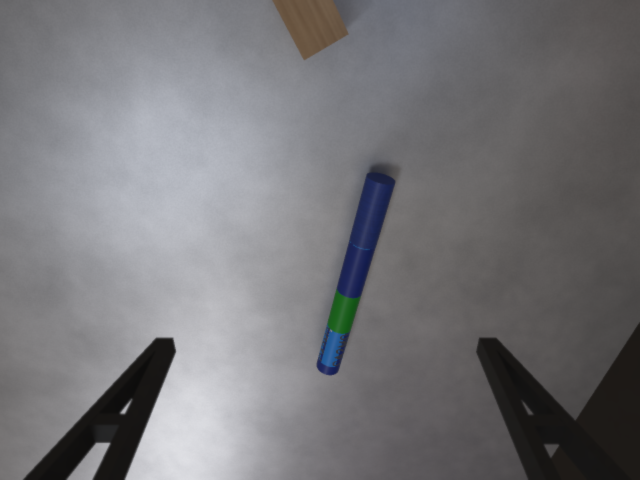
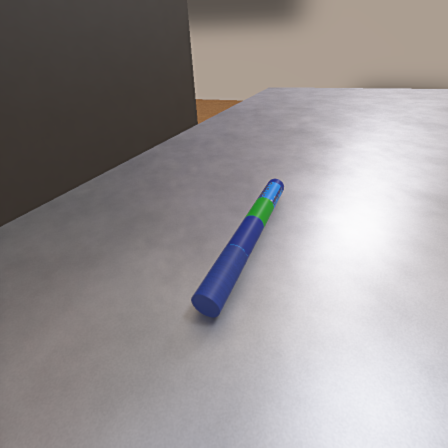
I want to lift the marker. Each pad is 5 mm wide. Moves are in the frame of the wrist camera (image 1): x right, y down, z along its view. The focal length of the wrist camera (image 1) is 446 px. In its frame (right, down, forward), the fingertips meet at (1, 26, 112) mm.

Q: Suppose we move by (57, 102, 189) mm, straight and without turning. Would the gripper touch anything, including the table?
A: No

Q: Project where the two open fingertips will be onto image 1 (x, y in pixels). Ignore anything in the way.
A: (350, 429) and (463, 430)
